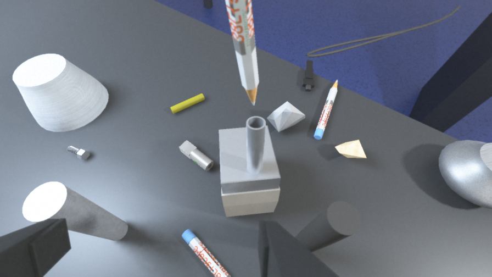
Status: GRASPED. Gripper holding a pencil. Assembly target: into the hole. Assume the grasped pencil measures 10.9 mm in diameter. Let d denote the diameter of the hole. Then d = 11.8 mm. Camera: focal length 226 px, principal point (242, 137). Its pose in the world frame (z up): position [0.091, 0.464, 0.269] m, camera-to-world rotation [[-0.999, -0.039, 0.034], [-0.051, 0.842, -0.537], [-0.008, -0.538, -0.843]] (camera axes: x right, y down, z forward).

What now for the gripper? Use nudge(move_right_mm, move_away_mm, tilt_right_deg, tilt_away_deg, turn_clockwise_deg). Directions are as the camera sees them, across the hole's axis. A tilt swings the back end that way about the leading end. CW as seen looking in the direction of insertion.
nudge(1.9, -9.5, 5, 16, 0)
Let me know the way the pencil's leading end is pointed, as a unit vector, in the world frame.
[-0.12, -0.09, -0.99]
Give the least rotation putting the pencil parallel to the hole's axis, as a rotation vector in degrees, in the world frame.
[16, -5, -1]
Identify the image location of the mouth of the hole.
(256, 122)
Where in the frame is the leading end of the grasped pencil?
(253, 105)
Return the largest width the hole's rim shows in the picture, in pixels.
16 px
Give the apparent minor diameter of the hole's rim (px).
11 px
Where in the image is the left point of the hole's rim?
(247, 122)
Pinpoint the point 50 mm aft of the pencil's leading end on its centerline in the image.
(245, 50)
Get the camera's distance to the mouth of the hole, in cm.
16.5 cm
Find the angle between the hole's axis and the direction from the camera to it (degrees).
47°
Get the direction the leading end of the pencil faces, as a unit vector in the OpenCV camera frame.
[0.13, 0.46, 0.88]
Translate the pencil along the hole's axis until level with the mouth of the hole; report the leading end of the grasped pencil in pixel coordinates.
(253, 114)
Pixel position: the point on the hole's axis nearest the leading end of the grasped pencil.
(256, 113)
